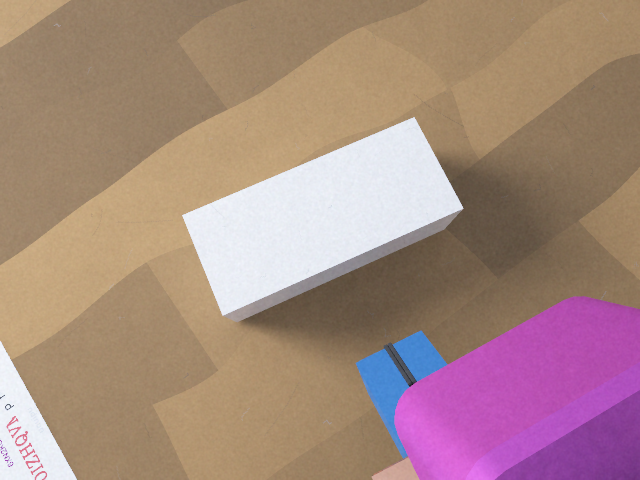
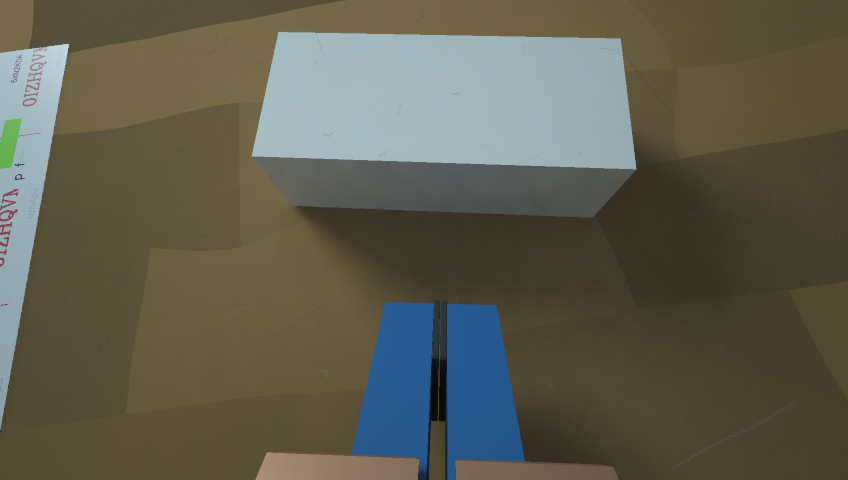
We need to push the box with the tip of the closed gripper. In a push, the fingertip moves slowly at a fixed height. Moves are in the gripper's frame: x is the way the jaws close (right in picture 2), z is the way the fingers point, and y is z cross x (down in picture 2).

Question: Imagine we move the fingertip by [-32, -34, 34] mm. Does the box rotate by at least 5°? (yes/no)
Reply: yes
